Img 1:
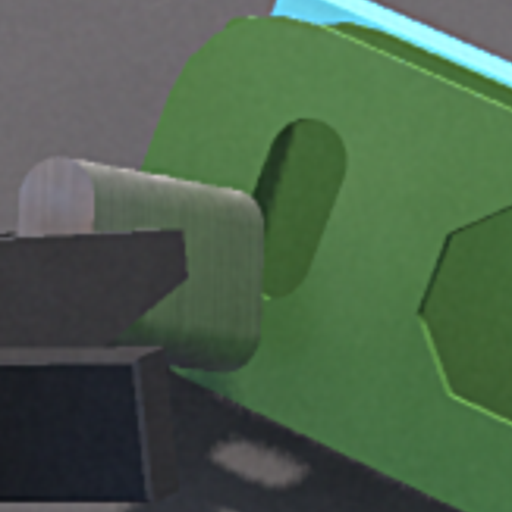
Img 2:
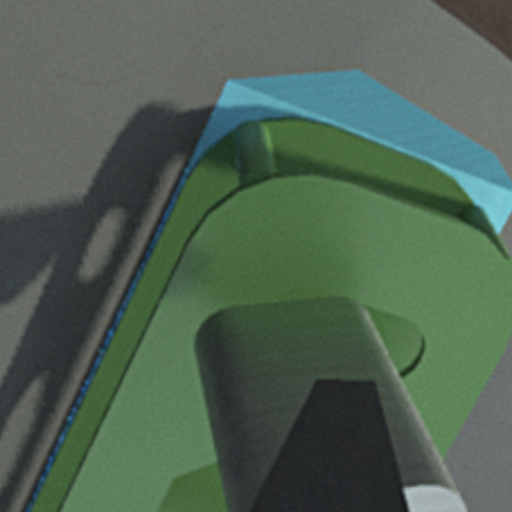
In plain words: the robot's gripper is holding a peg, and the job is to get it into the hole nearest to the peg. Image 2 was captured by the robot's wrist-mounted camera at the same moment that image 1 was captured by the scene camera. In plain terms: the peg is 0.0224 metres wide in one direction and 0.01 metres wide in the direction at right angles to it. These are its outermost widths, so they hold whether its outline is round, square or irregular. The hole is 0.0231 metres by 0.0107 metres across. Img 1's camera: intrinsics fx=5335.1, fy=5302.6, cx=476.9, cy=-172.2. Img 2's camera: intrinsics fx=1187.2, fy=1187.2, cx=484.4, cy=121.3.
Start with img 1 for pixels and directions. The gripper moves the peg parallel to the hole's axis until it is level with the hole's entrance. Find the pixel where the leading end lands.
(252, 280)

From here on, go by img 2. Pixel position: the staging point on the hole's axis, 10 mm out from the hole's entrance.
(355, 378)

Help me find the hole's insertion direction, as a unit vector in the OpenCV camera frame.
[-0.24, -0.37, 0.90]

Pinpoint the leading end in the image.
(284, 337)

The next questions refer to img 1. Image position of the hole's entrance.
(289, 208)

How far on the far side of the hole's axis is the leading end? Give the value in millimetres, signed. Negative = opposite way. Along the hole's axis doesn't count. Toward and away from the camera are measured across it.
4.9

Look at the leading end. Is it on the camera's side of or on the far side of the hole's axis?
far side

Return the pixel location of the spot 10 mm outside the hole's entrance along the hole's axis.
(253, 207)

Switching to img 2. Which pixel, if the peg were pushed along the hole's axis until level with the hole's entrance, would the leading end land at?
(279, 307)

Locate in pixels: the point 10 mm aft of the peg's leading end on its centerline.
(298, 377)

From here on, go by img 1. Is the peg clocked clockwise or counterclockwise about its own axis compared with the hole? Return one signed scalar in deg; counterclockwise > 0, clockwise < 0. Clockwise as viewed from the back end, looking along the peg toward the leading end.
23.6

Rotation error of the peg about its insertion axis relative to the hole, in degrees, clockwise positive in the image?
-23.6

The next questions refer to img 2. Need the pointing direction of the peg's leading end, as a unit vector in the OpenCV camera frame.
[-0.32, -0.32, 0.89]

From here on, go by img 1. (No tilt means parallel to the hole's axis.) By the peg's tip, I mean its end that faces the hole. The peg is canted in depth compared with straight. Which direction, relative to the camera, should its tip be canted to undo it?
Away from the camera

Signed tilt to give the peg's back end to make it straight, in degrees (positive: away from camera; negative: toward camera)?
-3.0°

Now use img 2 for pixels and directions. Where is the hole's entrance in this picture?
(345, 337)

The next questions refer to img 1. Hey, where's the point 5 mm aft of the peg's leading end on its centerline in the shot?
(206, 277)

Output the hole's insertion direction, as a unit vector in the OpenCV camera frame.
[0.40, 0.07, 0.91]

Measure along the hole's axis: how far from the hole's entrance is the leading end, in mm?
7.3 mm

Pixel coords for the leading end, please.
(226, 281)

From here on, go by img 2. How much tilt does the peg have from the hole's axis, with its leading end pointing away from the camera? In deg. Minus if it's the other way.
2.0
